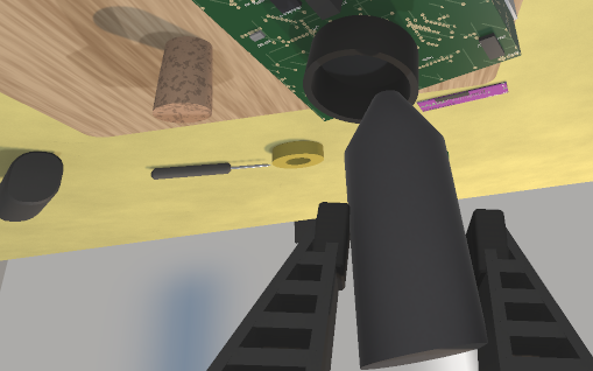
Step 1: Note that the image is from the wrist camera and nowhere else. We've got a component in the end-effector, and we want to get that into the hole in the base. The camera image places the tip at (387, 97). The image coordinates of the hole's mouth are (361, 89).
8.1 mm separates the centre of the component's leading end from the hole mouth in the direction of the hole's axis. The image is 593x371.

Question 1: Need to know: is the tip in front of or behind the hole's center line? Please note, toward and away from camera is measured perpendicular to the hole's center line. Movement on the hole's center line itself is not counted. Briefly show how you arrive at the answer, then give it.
Tip at (387, 97), hole at (361, 89)
Gap along the axis ≈ 8.1 mm
Pushed straight in, it lands at (388, 76)
Its miss has a component of 15.1 px toward the viewer
Scale that way ≈ 2.11 px/mm
Offset = 15.1 / 2.11 = 7.2 mm
=> In front
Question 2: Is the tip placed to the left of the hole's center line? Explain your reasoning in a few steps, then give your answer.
Tip at (387, 97), hole at (361, 89)
Gap along the axis ≈ 8.1 mm
Pushed straight in, it lands at (388, 76)
Its miss has a component of 26.4 px to the right
Scale that way ≈ 3.23 px/mm
Offset = 26.4 / 3.23 = 8.2 mm
=> No
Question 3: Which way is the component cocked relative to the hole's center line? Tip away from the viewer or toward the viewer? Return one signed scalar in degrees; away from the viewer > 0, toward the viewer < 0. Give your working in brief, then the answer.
If it were straight, the component would be seen about 51° from end-on
It's seen about 59° from end-on
Its back end leans 59 - 51 = 8° away from the viewer, so its tip points toward the viewer
=> -8
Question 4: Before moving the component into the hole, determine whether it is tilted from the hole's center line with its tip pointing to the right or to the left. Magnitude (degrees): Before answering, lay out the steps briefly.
Tip at (387, 97)
50 mm back along its center line: (415, 286)
If it were straight, that would be at (375, 280)
The difference has a component of 41.5 px to the right
At about 4.5 px/mm, that's 41.5 / 4.5 = 9.2 mm
Its back end leans asin(9.2 / 50) = 11° that way, so its tip points to the left
=> Left, 11°
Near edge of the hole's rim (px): (363, 55)
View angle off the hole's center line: 51°
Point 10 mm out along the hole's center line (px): (358, 115)
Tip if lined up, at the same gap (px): (358, 110)
